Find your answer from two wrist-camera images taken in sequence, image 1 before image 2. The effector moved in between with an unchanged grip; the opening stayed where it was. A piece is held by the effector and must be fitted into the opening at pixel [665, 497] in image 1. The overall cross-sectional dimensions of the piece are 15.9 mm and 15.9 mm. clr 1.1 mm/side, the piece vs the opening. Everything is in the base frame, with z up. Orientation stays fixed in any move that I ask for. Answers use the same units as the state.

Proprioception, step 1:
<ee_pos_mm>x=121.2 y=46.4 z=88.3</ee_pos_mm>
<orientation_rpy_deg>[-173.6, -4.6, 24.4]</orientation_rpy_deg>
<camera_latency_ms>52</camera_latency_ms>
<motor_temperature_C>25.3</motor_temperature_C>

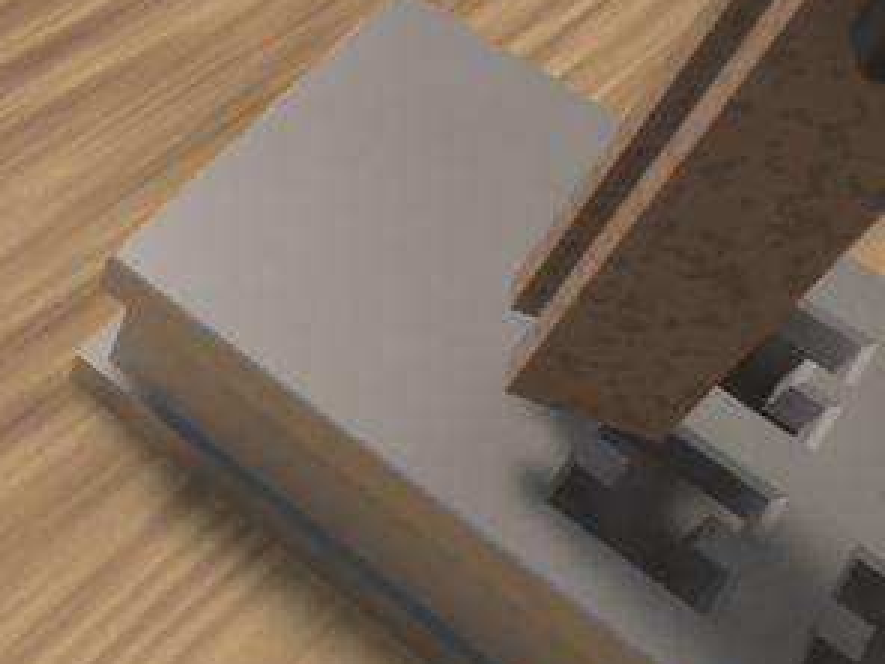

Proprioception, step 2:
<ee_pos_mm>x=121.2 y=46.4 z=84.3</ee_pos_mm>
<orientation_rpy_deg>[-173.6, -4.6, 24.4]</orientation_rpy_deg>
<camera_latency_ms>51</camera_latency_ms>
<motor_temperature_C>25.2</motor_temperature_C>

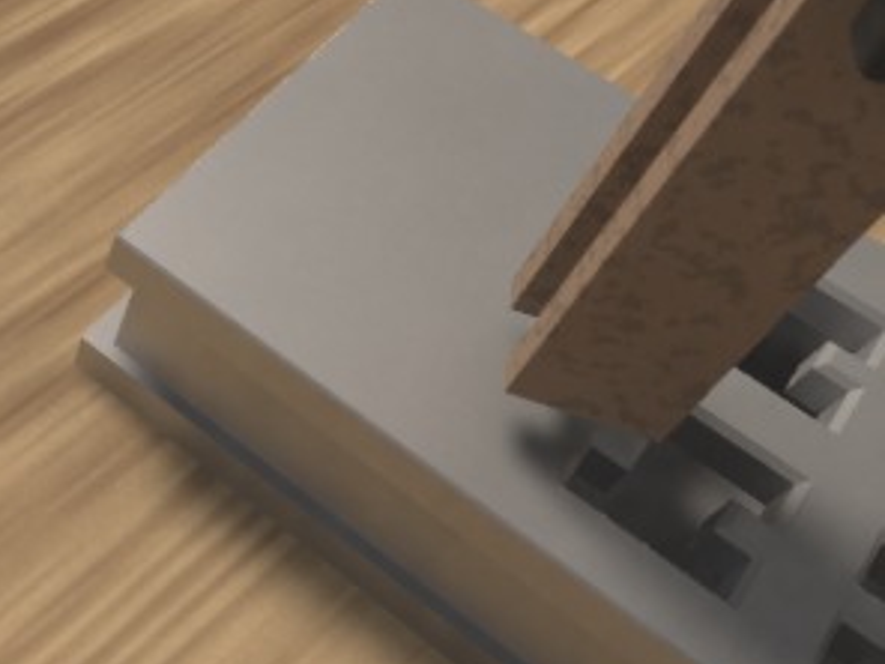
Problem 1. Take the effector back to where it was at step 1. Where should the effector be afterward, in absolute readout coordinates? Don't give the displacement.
x=121.2 y=46.4 z=88.3
